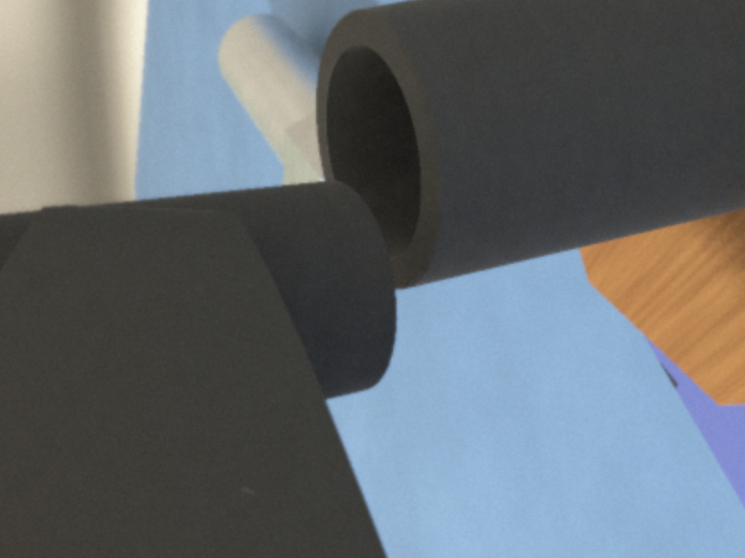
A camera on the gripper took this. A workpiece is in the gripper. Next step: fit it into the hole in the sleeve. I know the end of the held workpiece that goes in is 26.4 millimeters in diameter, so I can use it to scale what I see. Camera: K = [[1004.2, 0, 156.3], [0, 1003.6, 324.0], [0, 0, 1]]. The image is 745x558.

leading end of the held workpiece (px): (342, 286)
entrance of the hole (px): (369, 154)
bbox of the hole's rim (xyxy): [326, 45, 421, 258]
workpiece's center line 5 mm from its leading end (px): (303, 292)
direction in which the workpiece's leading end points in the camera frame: [0.95, -0.17, 0.26]
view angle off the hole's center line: 66.5°
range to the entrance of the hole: 13.0 cm
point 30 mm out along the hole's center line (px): (139, 202)
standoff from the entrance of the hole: 10 mm
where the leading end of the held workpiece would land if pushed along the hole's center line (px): (418, 268)
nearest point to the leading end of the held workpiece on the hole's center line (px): (296, 169)
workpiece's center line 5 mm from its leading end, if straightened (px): (302, 295)
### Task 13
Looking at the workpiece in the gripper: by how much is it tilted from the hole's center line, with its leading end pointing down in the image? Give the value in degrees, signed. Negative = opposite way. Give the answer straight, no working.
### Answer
3.4
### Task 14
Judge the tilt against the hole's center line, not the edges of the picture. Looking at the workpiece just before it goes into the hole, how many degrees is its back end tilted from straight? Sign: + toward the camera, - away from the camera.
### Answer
+4.9°
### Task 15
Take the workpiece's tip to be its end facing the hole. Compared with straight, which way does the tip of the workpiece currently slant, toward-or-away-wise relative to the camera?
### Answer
Away from the camera
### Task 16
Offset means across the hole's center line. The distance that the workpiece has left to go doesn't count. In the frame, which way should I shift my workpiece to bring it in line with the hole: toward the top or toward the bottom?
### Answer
top
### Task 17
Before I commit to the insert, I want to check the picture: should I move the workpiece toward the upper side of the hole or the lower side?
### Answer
Move it toward the upper side in the picture.
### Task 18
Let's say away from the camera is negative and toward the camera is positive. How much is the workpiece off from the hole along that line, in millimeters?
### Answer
+7 mm
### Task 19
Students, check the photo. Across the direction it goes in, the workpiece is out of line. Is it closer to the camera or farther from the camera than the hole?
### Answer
Closer
